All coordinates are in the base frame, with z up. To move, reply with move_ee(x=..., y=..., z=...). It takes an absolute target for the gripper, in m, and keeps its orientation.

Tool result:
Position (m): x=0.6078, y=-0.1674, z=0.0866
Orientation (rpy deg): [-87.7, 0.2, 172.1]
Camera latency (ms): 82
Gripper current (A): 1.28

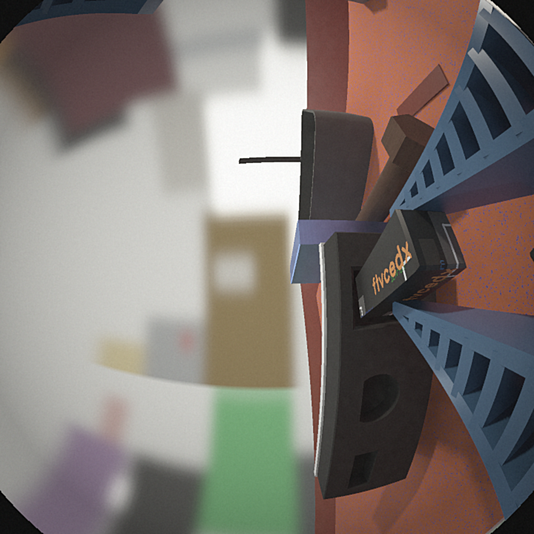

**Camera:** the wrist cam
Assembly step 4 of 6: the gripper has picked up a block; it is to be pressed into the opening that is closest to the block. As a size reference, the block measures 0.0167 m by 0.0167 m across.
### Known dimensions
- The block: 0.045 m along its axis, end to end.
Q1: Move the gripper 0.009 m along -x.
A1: move_ee(x=0.5988, y=-0.1674, z=0.0866)
